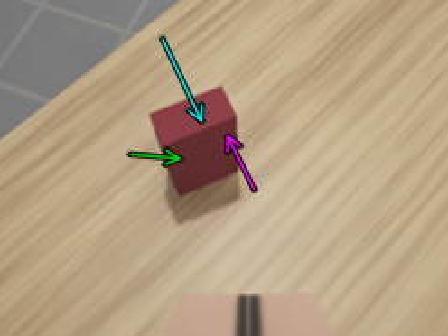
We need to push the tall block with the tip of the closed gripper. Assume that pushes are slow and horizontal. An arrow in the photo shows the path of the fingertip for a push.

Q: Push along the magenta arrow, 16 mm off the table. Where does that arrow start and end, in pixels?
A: From (254, 190) to (227, 136)

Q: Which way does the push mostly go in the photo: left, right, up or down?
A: up

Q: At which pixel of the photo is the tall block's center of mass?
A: (198, 145)

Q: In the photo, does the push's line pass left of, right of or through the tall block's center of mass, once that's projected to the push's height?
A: Right of it

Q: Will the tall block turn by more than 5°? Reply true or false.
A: true
